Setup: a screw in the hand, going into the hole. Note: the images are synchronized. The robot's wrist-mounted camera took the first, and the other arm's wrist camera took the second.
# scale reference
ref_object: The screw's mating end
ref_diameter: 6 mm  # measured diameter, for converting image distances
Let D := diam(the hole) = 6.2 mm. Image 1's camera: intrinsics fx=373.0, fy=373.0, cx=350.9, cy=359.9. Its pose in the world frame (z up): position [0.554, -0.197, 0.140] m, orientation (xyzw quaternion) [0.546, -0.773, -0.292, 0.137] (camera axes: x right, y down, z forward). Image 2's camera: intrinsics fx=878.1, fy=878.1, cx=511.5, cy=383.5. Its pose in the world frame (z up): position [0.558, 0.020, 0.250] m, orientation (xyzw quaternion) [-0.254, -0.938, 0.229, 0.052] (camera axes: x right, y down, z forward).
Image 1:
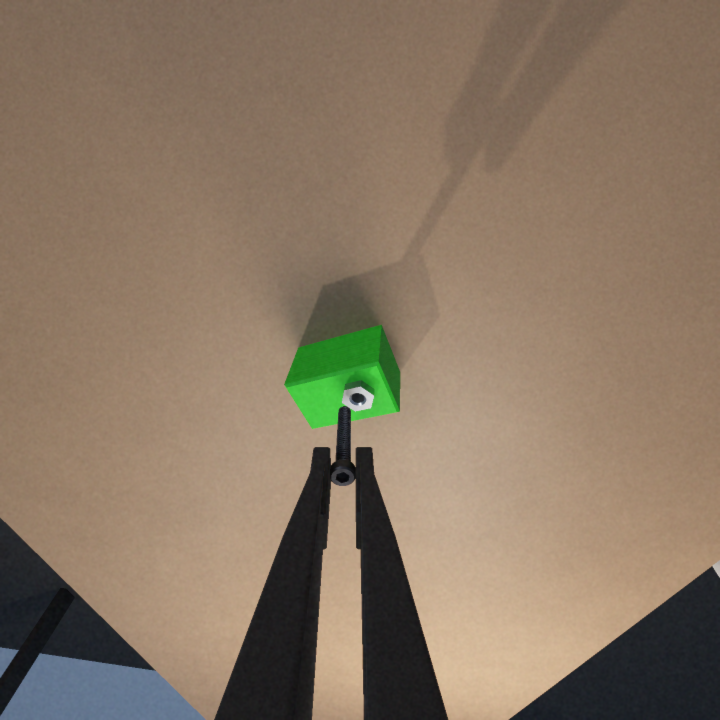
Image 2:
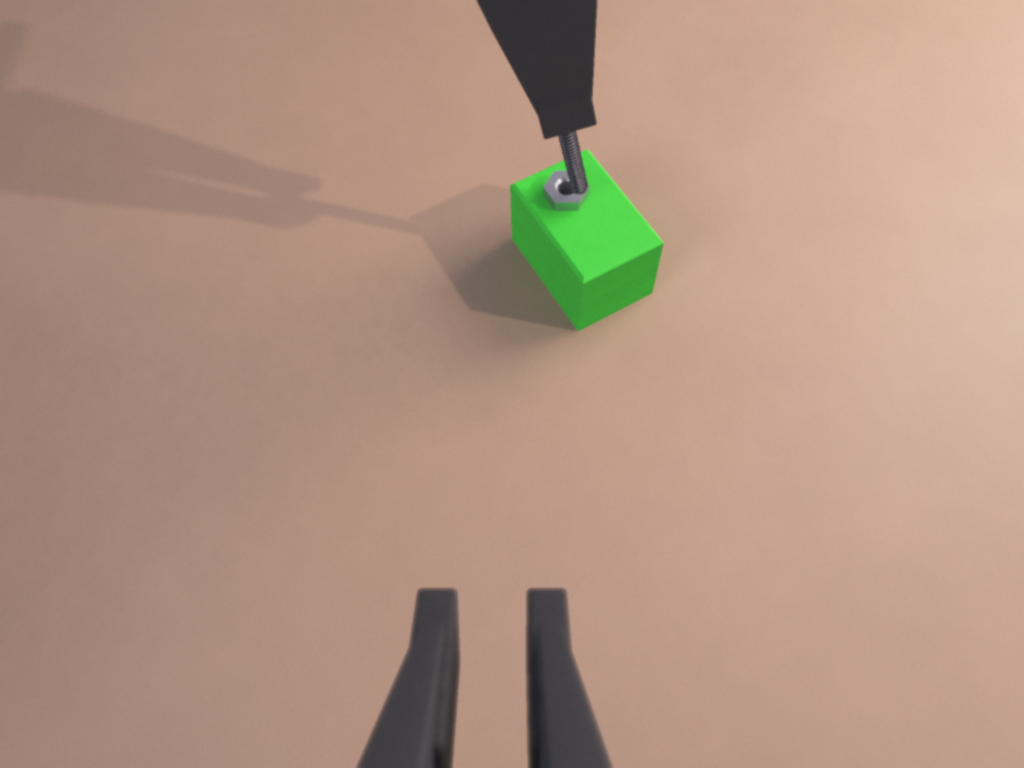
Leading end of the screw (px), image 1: [344, 411]
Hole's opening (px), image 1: [357, 399]
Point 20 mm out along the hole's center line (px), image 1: [353, 432]
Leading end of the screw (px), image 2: [580, 188]
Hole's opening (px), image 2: [566, 186]
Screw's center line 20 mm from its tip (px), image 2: [569, 144]
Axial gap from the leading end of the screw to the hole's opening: 4.8 mm
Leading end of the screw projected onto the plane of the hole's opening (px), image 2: [579, 197]
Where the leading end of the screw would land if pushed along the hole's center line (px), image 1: [345, 403]
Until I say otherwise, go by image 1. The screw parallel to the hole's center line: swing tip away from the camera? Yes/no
No
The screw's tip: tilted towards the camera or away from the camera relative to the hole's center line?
Away
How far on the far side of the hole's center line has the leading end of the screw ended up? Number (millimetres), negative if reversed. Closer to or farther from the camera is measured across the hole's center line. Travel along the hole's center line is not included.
4.0
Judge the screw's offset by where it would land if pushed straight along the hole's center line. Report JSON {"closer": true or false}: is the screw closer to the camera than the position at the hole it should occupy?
{"closer": false}
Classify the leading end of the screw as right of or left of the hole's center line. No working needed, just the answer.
Left
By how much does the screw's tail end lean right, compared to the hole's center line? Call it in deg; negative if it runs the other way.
5
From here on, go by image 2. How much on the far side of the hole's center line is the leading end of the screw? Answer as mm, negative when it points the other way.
-4.6
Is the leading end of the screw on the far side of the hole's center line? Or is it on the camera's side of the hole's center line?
Camera's side
